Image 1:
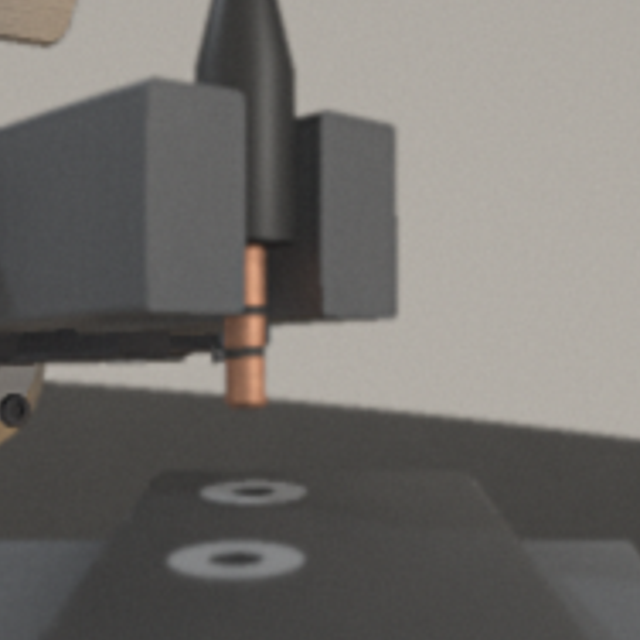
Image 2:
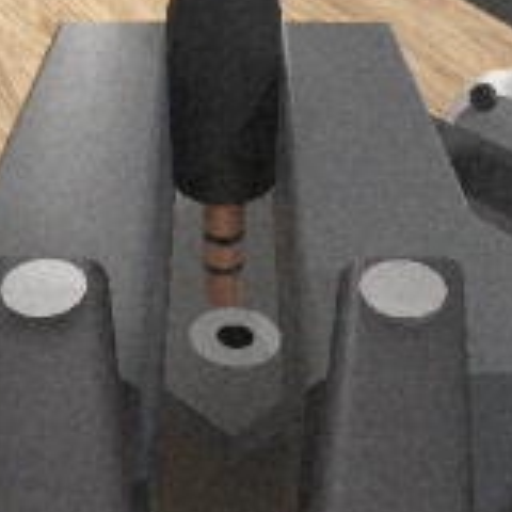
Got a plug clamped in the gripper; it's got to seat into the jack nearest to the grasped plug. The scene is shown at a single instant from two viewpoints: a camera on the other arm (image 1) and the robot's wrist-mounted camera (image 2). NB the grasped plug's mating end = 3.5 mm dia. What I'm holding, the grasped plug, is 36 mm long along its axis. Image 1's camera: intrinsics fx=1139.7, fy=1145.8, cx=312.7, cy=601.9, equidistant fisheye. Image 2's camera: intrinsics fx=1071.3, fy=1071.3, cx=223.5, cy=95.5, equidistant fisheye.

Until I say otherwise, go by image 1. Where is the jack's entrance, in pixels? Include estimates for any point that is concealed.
(253, 492)
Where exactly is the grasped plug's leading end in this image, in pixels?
(246, 408)
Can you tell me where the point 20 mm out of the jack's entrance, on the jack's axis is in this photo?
(251, 250)
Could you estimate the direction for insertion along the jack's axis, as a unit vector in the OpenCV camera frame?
[0.00, 0.96, 0.29]
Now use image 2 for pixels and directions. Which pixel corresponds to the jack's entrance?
(235, 336)
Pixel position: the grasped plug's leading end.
(223, 298)
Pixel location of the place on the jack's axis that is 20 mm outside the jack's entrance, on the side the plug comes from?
(251, 159)
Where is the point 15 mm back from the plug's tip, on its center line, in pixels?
(223, 164)
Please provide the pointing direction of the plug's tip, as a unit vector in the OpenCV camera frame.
[0.00, 0.85, 0.52]
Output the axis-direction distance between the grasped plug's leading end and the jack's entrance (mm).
6.7
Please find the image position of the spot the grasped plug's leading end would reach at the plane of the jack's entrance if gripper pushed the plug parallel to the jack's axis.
(218, 353)
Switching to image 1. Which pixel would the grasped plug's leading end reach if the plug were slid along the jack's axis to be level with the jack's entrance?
(246, 485)
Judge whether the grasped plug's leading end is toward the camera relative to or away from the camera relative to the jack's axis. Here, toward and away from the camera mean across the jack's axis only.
Away
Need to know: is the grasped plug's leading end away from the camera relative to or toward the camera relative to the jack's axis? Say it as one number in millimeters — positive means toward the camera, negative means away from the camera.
-3.0
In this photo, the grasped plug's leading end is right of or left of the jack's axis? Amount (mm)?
0.5 mm left
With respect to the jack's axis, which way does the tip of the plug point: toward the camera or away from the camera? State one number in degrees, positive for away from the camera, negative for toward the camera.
-6
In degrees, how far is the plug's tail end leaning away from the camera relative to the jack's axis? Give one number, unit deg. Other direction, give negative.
6
